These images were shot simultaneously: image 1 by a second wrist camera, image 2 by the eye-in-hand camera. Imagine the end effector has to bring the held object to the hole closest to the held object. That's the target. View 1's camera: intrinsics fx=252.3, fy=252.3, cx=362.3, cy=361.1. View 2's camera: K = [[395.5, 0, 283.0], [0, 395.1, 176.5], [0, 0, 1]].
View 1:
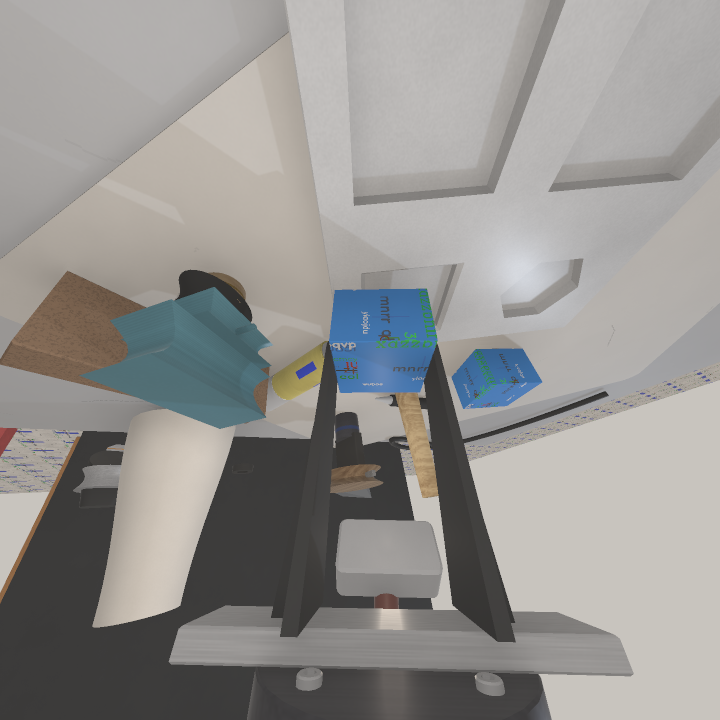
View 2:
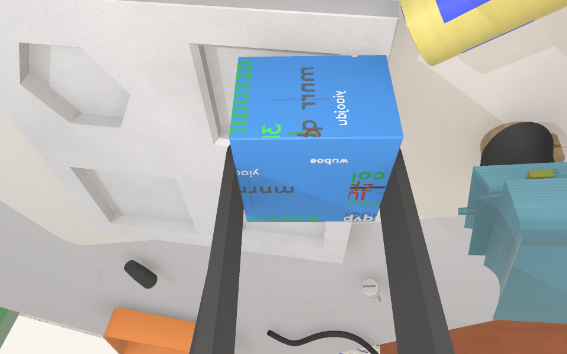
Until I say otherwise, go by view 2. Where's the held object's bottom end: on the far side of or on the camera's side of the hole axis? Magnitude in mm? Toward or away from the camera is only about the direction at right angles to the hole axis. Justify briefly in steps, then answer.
View 2: leading end at [309, 107], hole at [267, 106]
View 1: leading end at [379, 321], hole at [406, 306]
Let g be the gap along the axis, d the offset away from view 2's camera, and s the offset to the right in view 2
s ≈ 13.5 mm
In view 2 it looks -3.0 mm out along the axis: 0.7 g + 0.72 d - 0.05 s = -3.0
In view 1 it looks 2.3 mm out along the axis: 0.74 g - 0.59 d - 0.32 s = 2.3
Solving: g = 3.6 mm, d = -6.7 mm
So: camera's side, 6.7 mm

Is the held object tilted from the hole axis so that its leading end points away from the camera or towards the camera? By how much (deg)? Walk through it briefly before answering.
Leading end at [309, 107]
30 mm back along its center line: [312, 186]
If it were straight, that would be at [297, 183]
The difference has a component of 0.8 px away from the camera
At about 2.16 px/mm, that's 0.8 / 2.16 = 0.4 mm
Its tail end leans asin(0.4 / 30) = 1° that way, so its leading end points towards the camera
So: towards, 1°

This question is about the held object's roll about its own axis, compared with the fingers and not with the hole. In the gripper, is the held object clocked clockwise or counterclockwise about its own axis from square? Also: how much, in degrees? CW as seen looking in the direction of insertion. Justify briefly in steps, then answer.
Across its leading end, its midline runs from [246, 108] to [373, 107]
Square in the fingers, that would run from [246, 108] to [373, 107]
So it's rolled about 0°
So: 0°

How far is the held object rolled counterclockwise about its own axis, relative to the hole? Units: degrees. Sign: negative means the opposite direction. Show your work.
Across its leading end, its midline runs from [246, 108] to [373, 107]
Matched to the hole, that would run from [246, 108] to [373, 107]
So it's rolled about 0°
So: 0

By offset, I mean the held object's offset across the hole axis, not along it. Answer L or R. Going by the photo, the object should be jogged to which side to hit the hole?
L

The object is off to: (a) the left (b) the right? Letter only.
b
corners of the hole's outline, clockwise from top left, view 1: [365, 276], [458, 266], [437, 328], [366, 337]
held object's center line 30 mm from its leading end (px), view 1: [381, 370]
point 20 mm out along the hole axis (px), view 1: [416, 337]
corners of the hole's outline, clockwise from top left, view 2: [196, 49], [334, 59], [325, 152], [217, 141]
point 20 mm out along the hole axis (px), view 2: [256, 151]
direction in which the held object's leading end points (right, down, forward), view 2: [0.01, -0.82, 0.57]
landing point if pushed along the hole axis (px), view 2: [310, 100]
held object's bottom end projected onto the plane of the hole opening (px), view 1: [378, 315]
